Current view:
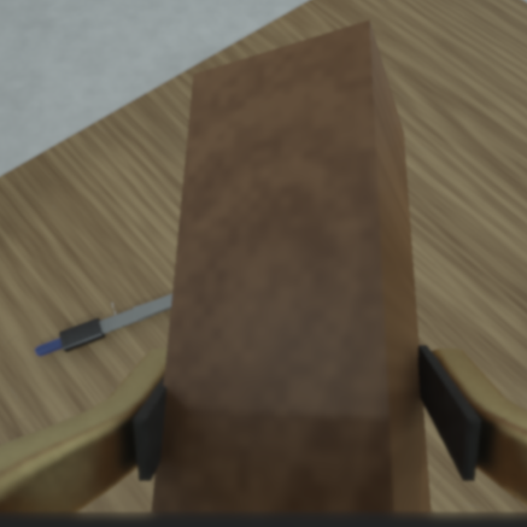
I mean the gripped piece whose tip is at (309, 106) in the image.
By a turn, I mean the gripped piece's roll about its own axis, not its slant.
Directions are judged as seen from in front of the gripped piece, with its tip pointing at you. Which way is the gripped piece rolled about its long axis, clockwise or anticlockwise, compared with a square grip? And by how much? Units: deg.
Clockwise, 22°

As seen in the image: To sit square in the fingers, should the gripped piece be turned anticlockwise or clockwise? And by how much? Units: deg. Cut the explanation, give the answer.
Clockwise, 22°
